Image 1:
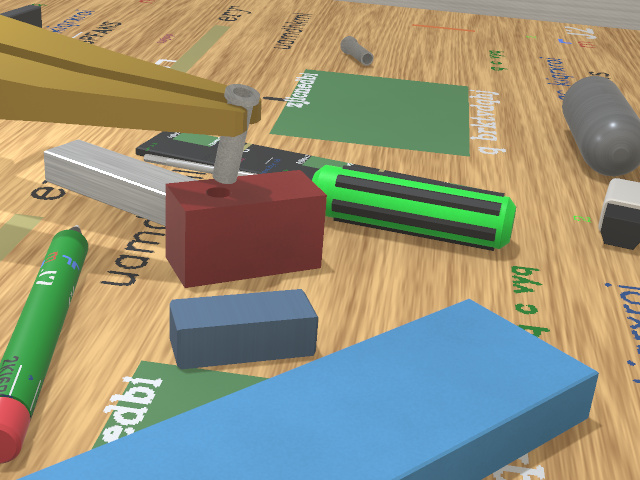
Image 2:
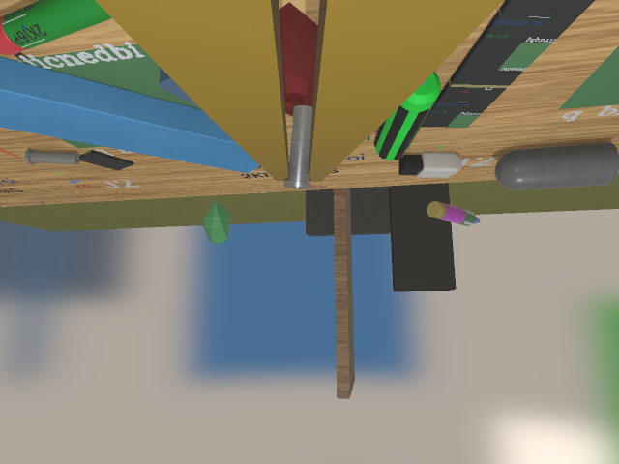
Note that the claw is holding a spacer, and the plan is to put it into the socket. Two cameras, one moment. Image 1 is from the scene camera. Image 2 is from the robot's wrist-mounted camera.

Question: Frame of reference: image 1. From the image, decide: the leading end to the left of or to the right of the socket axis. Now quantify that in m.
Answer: 0.0018 m right
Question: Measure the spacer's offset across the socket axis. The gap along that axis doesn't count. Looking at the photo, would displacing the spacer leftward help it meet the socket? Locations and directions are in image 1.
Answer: Yes
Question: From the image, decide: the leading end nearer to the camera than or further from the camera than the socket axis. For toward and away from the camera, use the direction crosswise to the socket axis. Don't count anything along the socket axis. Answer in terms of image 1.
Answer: Further
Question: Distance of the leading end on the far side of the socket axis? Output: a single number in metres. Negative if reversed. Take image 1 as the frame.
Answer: 0.0033
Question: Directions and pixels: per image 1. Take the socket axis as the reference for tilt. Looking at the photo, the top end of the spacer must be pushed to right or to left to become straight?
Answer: left
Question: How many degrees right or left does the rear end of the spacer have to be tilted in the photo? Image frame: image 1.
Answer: 9° left.
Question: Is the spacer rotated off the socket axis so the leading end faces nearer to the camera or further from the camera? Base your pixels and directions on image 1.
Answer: Further
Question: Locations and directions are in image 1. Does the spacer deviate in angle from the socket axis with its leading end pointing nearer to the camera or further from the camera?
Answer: Further
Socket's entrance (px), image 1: x=218, y=192
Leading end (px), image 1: x=224, y=177
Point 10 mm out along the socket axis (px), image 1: x=219, y=164
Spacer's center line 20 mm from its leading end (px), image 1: x=235, y=124
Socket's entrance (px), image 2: x=294, y=98
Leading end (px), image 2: x=303, y=108
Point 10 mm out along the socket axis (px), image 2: x=294, y=121
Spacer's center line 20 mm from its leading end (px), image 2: x=299, y=158
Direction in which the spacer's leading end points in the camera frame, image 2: [0.08, -1.00, -0.03]
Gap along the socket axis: 0.0041 m
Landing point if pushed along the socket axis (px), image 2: x=303, y=98
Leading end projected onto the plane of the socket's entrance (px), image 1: x=224, y=188
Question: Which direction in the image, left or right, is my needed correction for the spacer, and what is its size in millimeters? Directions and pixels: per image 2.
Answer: Left, 3.7 mm
